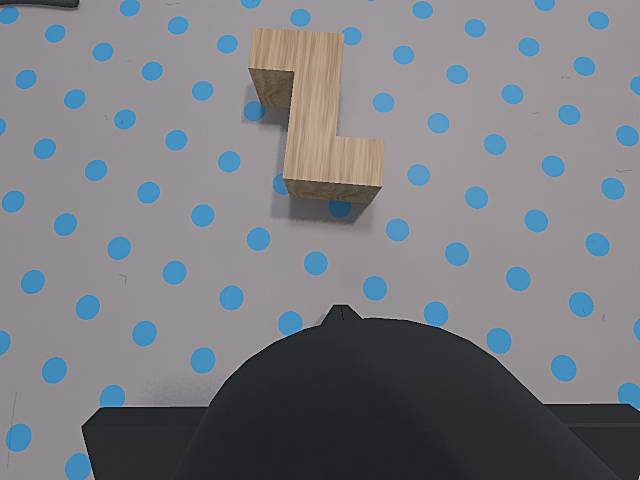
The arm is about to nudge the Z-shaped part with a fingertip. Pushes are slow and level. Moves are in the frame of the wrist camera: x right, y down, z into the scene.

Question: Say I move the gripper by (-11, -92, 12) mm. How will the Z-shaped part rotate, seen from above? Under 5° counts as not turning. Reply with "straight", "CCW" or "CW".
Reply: straight

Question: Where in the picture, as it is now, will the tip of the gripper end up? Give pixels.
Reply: (319, 150)

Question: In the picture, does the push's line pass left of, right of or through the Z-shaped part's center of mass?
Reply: Through it
